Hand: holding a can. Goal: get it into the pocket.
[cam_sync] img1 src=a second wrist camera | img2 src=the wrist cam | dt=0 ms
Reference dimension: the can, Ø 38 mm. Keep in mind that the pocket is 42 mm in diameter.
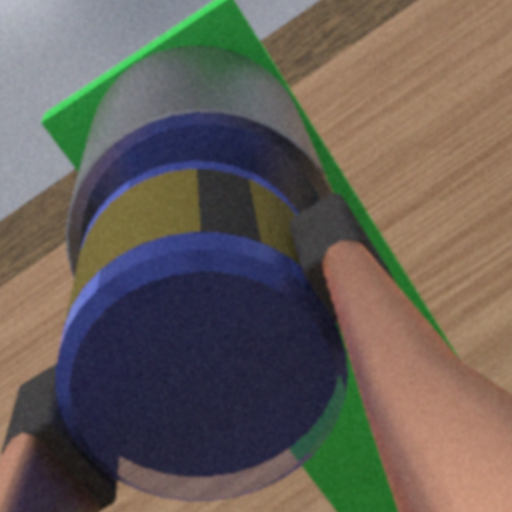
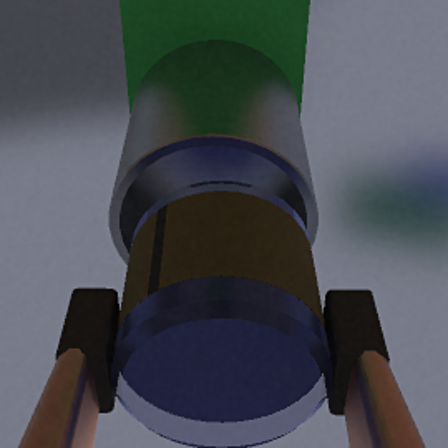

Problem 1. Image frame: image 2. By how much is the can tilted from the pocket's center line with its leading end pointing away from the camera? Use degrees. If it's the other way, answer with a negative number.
0
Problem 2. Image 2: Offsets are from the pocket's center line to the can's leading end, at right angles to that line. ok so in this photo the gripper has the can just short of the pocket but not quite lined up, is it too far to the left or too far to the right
too far to the right
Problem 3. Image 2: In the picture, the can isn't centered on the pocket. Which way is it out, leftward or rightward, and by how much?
Rightward, 1.7 mm
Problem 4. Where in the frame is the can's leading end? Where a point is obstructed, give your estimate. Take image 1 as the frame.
(197, 268)
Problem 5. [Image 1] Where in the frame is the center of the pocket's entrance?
(204, 243)
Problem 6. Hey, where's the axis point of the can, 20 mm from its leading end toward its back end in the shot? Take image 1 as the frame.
(200, 325)
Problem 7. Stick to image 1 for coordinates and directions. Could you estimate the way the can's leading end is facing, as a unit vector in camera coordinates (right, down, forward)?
[-0.07, -0.42, 0.91]
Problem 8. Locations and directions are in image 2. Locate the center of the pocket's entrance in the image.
(213, 227)
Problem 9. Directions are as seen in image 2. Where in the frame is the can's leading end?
(220, 250)
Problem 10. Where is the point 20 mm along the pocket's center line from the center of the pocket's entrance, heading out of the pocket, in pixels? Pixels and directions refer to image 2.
(211, 287)
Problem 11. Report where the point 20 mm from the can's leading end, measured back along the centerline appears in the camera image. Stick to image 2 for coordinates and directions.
(220, 315)
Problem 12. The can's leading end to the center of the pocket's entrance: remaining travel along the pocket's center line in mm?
8.1 mm
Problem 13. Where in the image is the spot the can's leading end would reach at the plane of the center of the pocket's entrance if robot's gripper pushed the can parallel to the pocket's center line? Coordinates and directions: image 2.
(220, 227)
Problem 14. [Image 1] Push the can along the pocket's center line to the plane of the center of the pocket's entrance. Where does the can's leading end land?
(196, 248)
